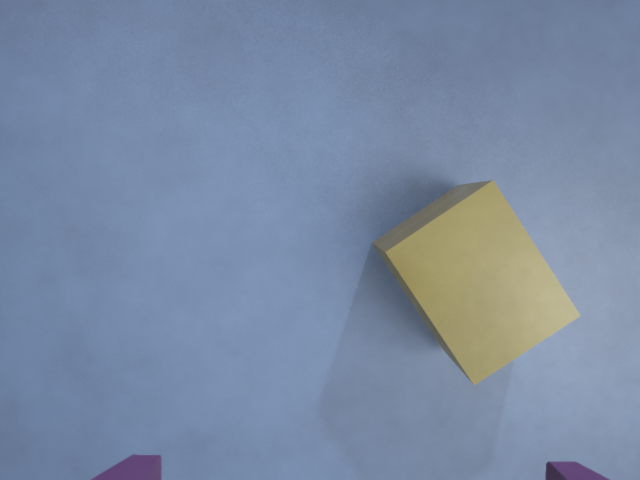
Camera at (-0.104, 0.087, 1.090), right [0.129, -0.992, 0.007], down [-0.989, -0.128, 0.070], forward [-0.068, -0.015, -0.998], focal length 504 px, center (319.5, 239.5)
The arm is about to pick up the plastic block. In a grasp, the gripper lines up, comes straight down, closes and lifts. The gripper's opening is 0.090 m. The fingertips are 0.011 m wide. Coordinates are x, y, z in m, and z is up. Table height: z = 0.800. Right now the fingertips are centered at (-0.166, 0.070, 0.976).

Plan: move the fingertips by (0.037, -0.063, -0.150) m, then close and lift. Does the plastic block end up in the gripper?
Yes

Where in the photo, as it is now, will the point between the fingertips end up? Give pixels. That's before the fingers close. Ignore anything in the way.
(460, 272)

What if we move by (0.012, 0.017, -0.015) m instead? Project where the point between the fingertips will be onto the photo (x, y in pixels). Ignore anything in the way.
(293, 395)

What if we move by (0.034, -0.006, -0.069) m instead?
(369, 290)
